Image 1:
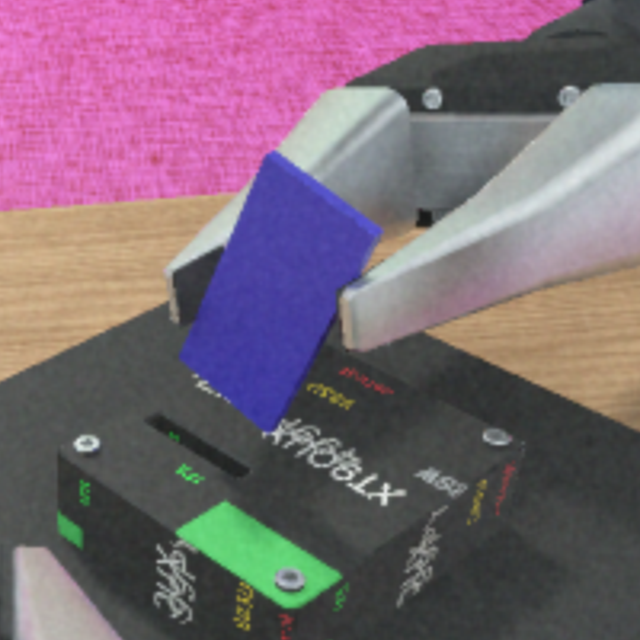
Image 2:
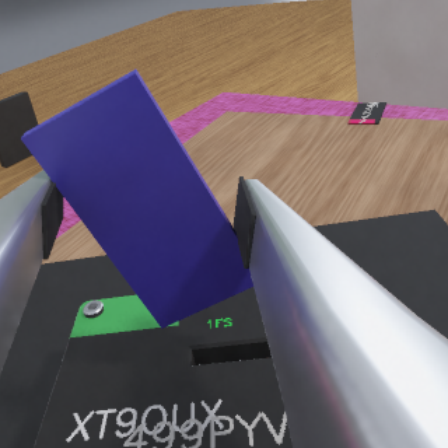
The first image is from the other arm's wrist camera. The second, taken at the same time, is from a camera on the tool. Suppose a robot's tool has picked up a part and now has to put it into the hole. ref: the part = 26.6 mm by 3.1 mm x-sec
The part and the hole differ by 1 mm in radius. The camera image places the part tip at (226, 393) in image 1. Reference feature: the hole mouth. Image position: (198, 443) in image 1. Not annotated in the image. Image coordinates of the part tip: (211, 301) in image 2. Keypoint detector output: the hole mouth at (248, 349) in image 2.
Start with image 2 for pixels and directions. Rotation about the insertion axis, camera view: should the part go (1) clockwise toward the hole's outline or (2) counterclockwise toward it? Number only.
1
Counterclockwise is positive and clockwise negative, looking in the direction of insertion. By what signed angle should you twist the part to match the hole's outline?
-4°
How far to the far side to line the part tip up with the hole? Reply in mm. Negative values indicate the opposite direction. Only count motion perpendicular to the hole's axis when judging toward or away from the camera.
0.3
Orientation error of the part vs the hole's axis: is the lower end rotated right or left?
right
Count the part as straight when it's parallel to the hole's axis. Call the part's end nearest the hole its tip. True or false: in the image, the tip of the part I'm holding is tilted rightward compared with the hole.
True
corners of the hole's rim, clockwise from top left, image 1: (146, 420), (161, 412), (253, 467), (238, 477)
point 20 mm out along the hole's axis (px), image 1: (204, 369)
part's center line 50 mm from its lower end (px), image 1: (312, 215)
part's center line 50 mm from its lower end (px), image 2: (93, 127)
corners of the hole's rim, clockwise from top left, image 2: (191, 347), (305, 335), (309, 351), (190, 363)
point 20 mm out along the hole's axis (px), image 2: (235, 283)
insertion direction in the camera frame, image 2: [0.21, 0.91, 0.36]
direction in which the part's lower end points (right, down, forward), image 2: [0.50, 0.80, 0.32]
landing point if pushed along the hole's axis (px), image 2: (223, 354)
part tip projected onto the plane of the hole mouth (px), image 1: (221, 454)
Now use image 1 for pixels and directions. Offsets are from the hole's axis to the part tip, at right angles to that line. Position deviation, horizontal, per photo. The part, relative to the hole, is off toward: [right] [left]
Right
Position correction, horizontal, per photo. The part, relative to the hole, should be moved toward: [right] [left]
Left
